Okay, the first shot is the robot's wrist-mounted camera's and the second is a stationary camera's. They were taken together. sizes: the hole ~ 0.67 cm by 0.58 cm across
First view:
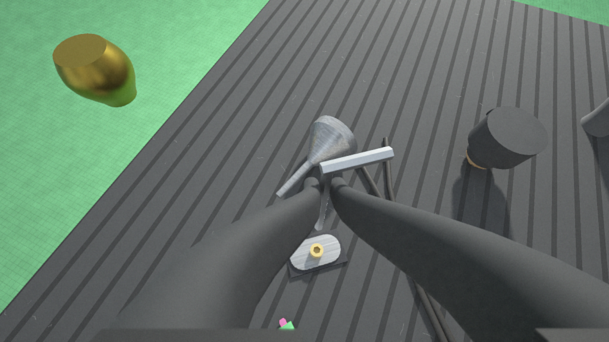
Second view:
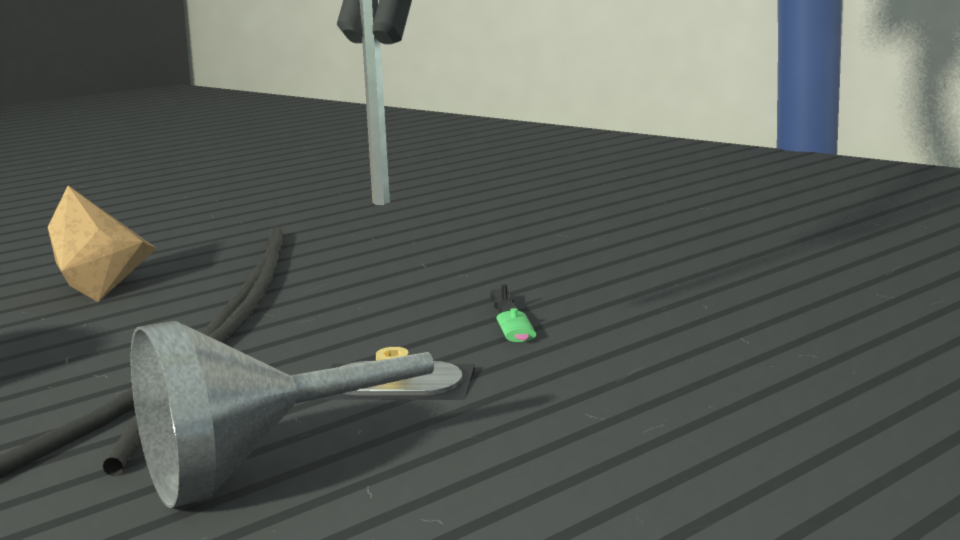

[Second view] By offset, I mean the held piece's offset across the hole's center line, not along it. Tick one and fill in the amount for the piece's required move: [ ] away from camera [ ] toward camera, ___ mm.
Away from camera, 3.6 mm
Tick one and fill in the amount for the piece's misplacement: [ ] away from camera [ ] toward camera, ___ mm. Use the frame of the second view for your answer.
Toward camera, 3.6 mm
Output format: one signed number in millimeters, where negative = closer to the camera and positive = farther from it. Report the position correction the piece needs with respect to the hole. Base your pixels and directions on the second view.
3.6
